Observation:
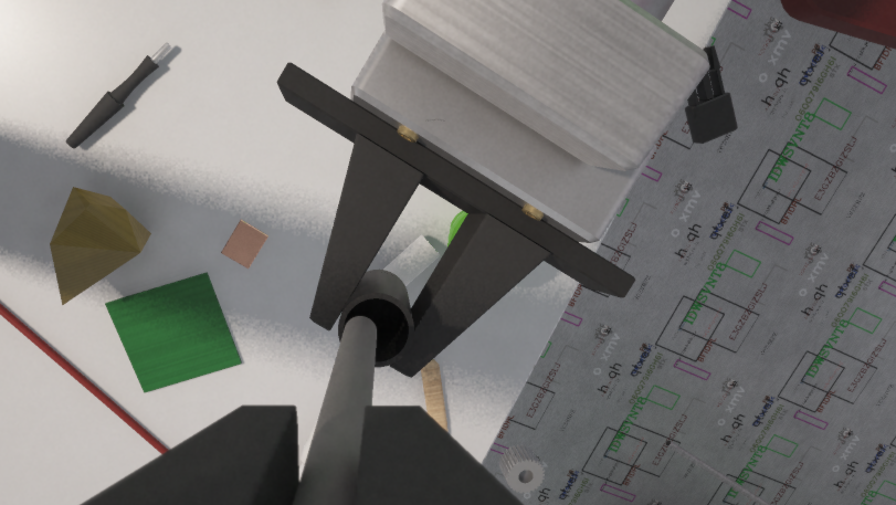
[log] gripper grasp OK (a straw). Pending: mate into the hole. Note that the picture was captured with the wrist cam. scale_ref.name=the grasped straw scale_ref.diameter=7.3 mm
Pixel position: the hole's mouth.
(376, 330)

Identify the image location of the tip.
(360, 332)

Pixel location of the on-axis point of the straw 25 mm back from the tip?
(354, 367)

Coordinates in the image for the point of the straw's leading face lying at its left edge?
(344, 332)

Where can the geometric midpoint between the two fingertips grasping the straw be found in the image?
(332, 482)

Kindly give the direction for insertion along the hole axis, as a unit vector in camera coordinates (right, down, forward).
[0.03, -0.15, 0.99]

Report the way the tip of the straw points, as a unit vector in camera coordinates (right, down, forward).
[0.03, -0.15, 0.99]

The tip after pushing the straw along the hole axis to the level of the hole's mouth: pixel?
(360, 329)

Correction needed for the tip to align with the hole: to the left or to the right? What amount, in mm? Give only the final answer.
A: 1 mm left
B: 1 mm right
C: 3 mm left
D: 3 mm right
D

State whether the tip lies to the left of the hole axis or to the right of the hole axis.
Left

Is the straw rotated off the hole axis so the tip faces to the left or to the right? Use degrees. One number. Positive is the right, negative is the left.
+0.1
